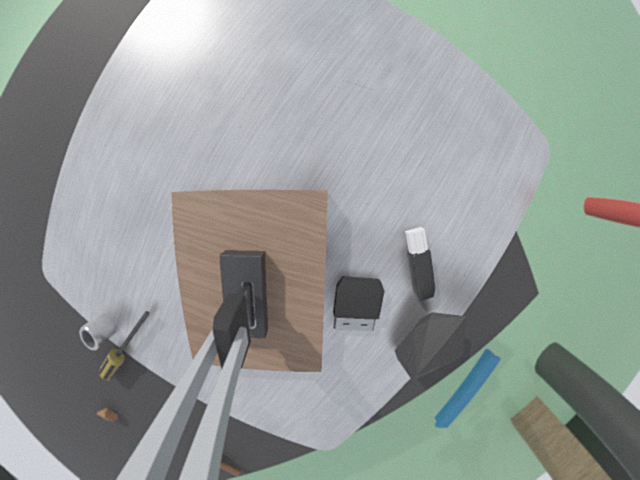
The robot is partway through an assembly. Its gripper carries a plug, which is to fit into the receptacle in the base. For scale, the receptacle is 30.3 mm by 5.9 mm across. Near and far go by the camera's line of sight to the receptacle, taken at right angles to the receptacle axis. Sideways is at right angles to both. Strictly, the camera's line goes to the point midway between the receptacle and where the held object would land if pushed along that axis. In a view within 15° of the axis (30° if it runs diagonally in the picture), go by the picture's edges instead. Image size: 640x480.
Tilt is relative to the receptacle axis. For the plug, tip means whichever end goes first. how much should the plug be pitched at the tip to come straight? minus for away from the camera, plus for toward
-6.7°
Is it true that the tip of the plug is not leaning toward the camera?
No
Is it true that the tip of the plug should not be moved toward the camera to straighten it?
Yes
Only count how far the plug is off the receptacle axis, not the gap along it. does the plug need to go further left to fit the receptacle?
no
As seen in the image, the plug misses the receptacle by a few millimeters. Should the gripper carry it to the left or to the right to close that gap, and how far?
To the right, 1.5 mm
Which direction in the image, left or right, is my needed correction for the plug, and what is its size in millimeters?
Right, 1.5 mm
